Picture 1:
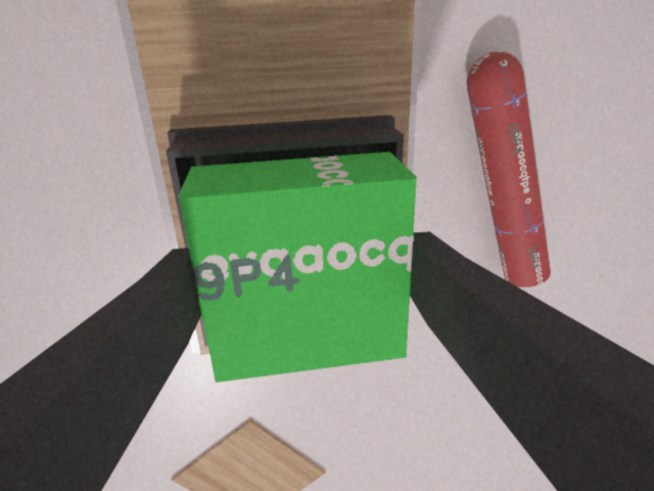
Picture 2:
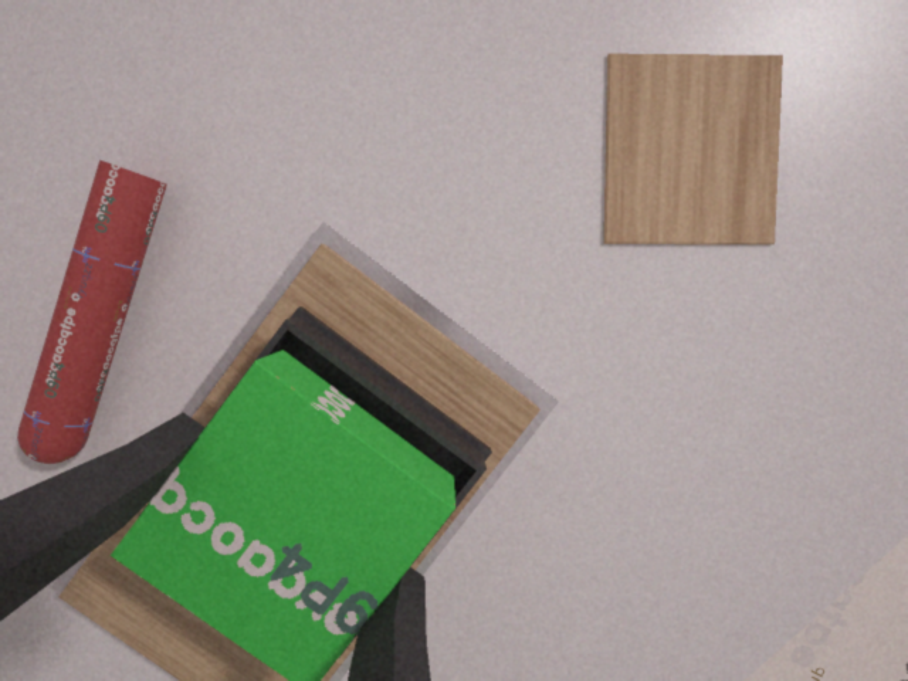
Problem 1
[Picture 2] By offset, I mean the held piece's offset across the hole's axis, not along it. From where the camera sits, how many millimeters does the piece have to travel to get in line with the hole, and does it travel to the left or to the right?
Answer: 1.5 mm, to the right
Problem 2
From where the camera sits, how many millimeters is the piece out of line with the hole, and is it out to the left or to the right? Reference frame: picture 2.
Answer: 1.5 mm, to the left
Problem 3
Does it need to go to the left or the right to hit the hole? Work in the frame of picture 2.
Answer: right
